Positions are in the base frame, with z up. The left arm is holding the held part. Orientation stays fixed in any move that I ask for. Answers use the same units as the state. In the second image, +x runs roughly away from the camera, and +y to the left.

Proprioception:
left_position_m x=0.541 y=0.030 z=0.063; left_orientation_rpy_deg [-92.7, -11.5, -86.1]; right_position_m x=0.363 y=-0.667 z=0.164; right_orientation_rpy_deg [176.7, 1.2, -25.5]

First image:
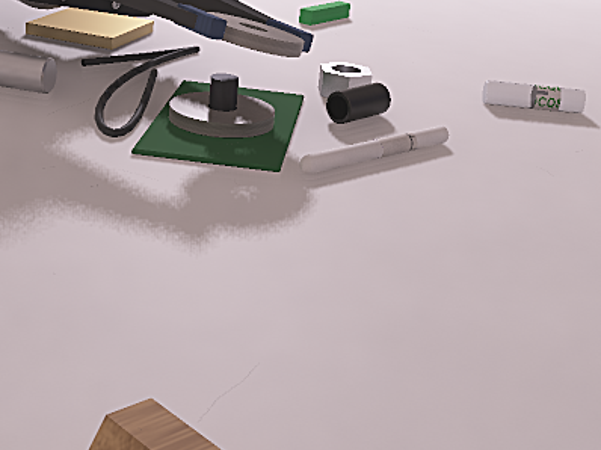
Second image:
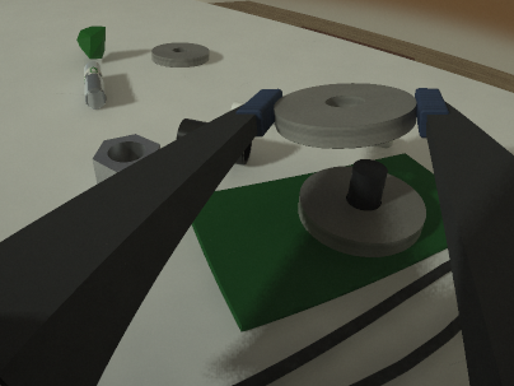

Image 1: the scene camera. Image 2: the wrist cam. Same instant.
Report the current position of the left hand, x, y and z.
x=0.541 y=0.030 z=0.063
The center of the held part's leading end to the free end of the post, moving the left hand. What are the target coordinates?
x=0.540 y=0.018 z=0.047
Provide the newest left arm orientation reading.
[-92.7, -11.5, -86.1]
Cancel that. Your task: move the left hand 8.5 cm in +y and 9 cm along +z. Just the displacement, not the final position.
x=0.000 y=0.085 z=0.090
